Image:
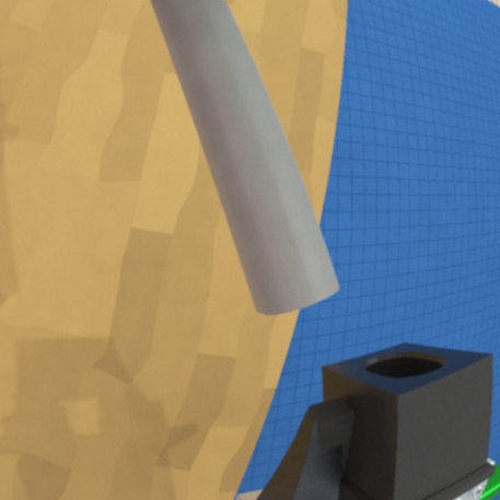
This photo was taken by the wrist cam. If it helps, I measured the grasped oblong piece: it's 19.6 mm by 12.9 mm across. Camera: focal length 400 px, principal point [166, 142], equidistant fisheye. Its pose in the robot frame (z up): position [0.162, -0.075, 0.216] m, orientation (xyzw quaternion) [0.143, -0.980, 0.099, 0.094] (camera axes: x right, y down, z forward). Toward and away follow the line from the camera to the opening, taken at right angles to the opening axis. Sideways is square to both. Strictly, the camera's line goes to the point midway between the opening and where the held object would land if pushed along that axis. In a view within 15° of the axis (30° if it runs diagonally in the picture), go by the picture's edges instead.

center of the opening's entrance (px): [402, 363]
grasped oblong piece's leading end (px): [295, 299]
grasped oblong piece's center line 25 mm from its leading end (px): [249, 165]
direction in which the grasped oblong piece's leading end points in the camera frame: [0.29, 0.91, -0.31]
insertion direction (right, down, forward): [0.07, 0.94, -0.33]
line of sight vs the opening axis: 74°
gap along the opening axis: 19.8 mm
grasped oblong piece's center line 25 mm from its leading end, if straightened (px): [278, 159]
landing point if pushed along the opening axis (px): [302, 406]
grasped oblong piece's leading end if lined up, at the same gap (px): [395, 275]
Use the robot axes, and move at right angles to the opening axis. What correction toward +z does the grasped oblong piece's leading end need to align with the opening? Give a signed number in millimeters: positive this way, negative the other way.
-4.0
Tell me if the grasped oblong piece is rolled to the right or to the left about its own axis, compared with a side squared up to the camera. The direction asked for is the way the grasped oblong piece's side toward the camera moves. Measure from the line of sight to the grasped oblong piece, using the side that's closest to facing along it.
right
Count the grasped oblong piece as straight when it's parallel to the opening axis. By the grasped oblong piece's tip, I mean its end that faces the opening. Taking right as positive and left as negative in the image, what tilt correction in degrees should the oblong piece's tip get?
-11°
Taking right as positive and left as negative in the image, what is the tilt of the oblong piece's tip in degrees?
11°
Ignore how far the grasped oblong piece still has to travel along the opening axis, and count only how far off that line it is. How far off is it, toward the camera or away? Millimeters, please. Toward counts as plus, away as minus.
+20.2 mm
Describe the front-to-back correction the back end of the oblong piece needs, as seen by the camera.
Leaning away from the camera
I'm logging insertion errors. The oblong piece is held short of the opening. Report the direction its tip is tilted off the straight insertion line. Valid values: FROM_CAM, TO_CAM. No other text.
FROM_CAM
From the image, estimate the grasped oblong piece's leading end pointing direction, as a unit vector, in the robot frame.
[-0.49, 0.85, 0.21]
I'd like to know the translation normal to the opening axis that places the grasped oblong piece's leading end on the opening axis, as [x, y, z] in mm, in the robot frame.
[-26.8, -7.8, -4.0]
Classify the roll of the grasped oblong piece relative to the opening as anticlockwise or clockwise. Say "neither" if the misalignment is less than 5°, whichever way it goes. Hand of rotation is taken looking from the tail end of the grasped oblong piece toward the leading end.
neither
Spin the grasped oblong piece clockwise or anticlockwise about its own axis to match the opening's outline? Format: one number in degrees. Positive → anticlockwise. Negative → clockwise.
4
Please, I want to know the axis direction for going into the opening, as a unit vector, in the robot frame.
[-0.30, 0.94, 0.17]
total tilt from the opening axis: 12°
